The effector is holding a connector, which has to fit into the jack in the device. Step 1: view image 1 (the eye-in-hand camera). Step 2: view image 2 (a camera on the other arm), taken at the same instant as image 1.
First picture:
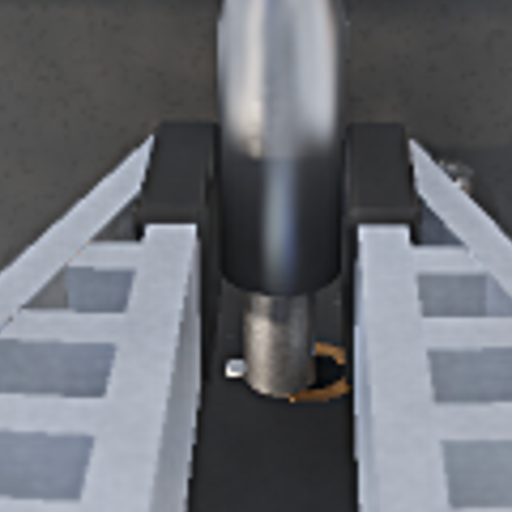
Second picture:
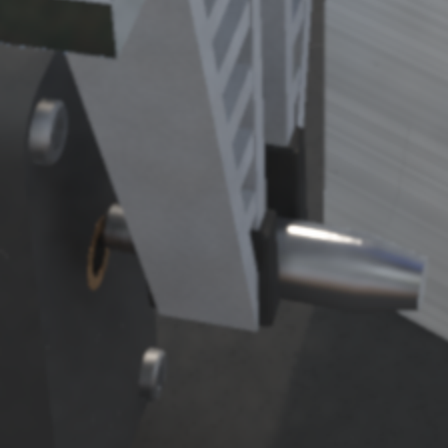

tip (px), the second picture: (105, 225)
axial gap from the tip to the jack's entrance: 0.0 cm
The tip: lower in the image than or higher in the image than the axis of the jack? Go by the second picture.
higher
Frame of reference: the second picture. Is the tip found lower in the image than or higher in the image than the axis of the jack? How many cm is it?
higher, 0.3 cm
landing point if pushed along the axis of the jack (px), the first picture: (279, 386)
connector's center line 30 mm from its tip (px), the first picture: (282, 35)
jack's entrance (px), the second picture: (99, 252)
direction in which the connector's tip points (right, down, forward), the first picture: [-0.01, 0.97, 0.26]
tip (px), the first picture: (279, 384)
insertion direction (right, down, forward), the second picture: [-0.94, -0.14, 0.30]
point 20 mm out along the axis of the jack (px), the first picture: (311, 151)
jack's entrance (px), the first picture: (308, 371)
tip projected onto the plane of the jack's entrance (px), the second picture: (103, 225)
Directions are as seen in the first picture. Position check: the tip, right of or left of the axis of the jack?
left
